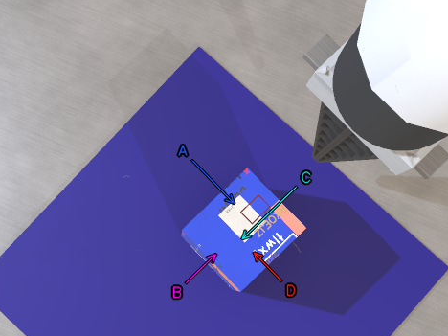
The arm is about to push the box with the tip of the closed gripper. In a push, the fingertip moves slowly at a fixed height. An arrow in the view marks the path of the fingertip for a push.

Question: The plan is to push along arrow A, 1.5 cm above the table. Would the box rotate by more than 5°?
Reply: Yes.
